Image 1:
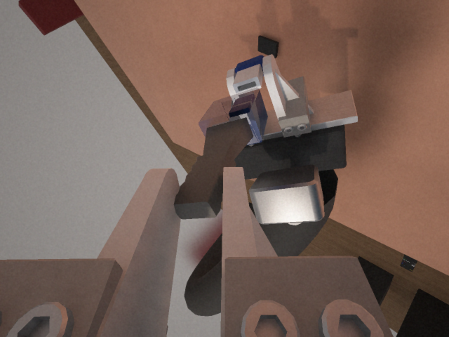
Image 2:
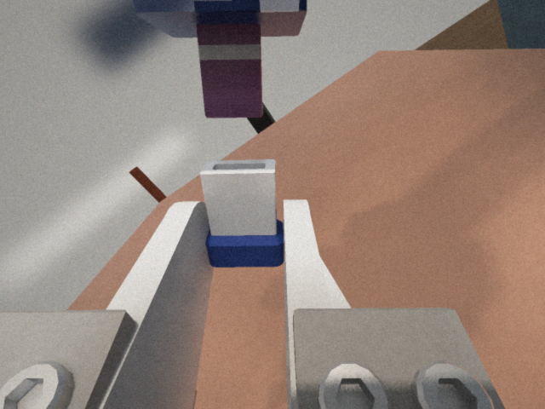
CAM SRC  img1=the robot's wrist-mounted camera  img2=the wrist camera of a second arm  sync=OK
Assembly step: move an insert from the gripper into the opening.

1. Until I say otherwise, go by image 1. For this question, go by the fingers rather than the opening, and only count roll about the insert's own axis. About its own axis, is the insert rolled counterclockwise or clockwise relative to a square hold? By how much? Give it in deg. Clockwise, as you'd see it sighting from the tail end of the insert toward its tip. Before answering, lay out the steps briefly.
Across its tip, its midline runs from (237, 100) to (254, 95)
Square in the fingers, that would run from (236, 97) to (254, 99)
So it's rolled about 22° counterclockwise
So: counterclockwise, 22°

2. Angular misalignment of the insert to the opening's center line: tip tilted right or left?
right

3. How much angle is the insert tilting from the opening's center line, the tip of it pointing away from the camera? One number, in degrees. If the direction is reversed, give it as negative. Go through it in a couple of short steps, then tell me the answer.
Tip at (245, 98)
50 mm back along its center line: (218, 156)
If it were straight, that would be at (226, 173)
The difference has a component of 13.2 px toward the camera
At about 1.8 px/mm, that's 13.2 / 1.8 = 7.3 mm
Its tail end leans asin(7.3 / 50) = 8° that way, so its tip points away from the camera
So: 8

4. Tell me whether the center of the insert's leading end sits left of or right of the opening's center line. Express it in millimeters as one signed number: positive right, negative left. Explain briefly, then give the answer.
Tip at (245, 98), opening at (246, 86)
Gap along the axis ≈ 9.7 mm
Pushed straight in, it lands at (248, 88)
Its miss has a component of 1.8 px right
Scale that way ≈ 1.86 px/mm
Offset = 1.8 / 1.86 = 1.0 mm
So: 1.0

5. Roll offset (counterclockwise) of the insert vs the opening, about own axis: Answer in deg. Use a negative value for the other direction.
0

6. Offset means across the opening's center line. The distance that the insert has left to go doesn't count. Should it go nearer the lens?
Yes

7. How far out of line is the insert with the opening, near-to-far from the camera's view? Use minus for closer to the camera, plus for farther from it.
+1.0 mm
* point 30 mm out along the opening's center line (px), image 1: (237, 120)
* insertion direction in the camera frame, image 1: [0.20, -0.75, 0.63]
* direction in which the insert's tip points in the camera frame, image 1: [0.25, -0.63, 0.73]
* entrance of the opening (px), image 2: (239, 166)
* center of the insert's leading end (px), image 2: (234, 117)
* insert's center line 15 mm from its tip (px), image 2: (228, 14)
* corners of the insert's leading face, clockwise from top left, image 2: (206, 118), (209, 117), (261, 116), (260, 117)
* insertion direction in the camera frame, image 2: [0.03, 0.86, 0.52]
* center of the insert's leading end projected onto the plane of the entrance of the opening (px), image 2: (239, 169)

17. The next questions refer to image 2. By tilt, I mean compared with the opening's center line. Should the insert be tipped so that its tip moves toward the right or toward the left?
Its tip should move toward the right.

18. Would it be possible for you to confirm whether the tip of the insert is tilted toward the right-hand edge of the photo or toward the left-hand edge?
It is tilted toward the left-hand edge.
